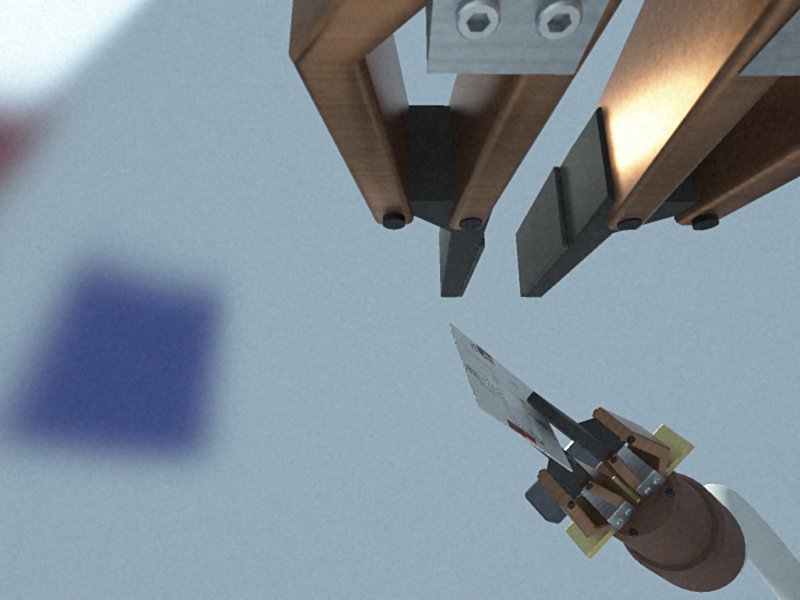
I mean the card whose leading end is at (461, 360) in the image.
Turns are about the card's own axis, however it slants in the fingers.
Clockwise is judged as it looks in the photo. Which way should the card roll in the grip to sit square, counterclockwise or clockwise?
Counterclockwise
